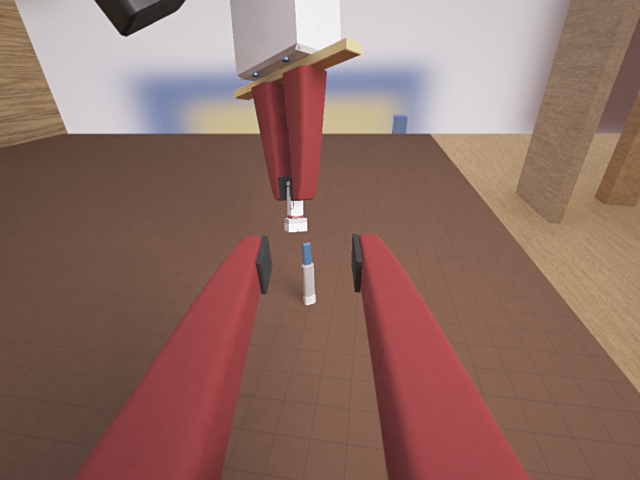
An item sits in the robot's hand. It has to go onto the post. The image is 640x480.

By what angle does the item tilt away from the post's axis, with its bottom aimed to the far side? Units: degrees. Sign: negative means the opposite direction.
-20

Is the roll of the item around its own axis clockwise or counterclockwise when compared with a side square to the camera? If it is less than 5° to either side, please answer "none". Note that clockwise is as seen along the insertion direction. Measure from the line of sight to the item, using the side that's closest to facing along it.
Counterclockwise

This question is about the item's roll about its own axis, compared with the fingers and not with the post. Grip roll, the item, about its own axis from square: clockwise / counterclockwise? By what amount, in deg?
19° clockwise

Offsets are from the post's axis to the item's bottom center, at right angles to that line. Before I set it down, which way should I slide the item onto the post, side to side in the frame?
Right

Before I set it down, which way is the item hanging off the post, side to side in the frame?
Left

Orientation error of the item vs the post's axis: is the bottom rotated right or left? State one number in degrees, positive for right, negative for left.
-2

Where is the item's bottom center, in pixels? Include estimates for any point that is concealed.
(295, 230)

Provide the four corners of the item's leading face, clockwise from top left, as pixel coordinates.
(284, 230), (302, 229), (307, 230), (289, 232)

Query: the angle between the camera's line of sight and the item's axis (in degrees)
83

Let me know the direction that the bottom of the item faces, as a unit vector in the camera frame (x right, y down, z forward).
[0.02, 0.99, 0.15]

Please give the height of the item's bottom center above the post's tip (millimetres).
10.3

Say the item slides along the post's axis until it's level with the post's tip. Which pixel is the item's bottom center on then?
(296, 243)

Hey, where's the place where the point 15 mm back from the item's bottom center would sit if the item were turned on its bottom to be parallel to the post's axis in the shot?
(294, 211)
